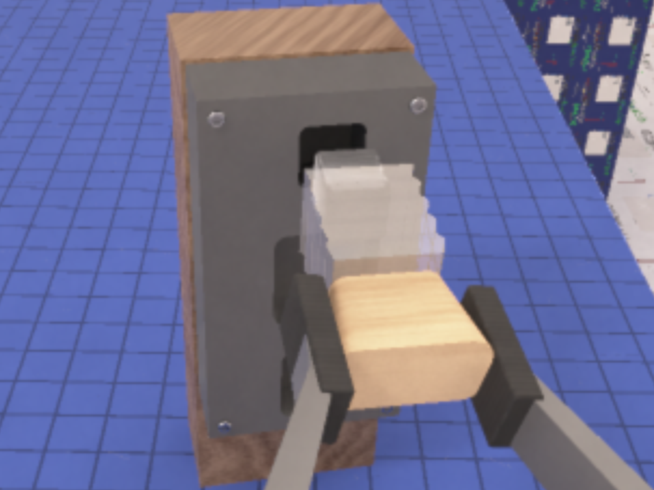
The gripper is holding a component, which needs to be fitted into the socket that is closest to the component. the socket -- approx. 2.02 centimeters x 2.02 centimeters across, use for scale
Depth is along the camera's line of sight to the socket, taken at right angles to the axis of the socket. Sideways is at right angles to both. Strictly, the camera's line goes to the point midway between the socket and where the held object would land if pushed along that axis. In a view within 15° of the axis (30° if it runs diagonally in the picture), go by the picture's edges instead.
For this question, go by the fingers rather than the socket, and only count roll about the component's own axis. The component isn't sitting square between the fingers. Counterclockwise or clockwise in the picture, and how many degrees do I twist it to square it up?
Clockwise, 9.9°

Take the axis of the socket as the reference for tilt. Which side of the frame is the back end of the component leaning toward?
Left

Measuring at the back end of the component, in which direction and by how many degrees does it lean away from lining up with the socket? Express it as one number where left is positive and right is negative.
+5.4°

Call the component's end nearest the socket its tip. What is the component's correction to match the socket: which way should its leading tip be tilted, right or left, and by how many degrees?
Left, 5.4 degrees

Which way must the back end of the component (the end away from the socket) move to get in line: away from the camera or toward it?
Toward it

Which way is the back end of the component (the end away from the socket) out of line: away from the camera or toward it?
Away from the camera
